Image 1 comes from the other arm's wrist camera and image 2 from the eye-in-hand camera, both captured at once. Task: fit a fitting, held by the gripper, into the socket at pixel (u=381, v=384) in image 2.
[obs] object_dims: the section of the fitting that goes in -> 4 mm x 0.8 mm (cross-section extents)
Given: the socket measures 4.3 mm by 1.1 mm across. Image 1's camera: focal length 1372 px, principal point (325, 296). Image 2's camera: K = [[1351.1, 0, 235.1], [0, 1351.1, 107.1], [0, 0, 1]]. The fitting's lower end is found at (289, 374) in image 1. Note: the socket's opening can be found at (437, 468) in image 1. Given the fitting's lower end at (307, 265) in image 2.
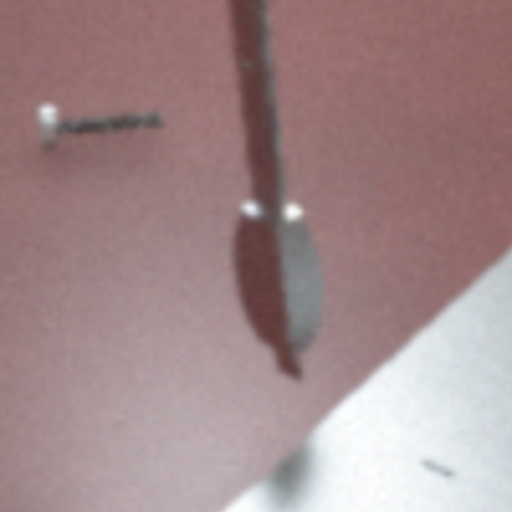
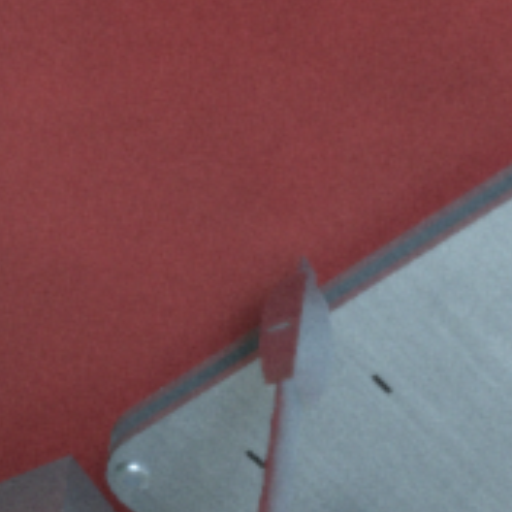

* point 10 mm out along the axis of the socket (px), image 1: (444, 401)
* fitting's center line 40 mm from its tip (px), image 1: (259, 104)
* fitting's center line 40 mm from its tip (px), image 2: (277, 485)
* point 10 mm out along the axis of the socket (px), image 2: (388, 431)
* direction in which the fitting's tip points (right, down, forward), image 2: [0.13, -0.55, 0.83]
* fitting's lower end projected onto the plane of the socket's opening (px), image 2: (307, 264)
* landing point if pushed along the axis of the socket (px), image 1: (289, 375)
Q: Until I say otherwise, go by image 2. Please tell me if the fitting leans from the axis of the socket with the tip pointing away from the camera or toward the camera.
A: toward
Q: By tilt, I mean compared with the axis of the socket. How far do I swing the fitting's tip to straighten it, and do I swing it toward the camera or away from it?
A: 3°, away from the camera
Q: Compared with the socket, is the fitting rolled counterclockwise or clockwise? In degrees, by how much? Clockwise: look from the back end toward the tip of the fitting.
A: Hard to tell from this view: probably between 18° clockwise and 16° counterclockwise. A closer look or another angle would help.
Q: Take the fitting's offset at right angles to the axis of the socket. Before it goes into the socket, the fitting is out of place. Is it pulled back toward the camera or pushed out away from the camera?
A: Pulled back
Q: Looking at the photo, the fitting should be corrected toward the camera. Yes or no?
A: No
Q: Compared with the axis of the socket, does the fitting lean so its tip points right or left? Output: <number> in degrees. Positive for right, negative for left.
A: 8
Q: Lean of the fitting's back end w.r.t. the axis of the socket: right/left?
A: left
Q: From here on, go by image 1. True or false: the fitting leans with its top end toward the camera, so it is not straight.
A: True
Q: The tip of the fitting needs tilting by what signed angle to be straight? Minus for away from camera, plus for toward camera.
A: +6°
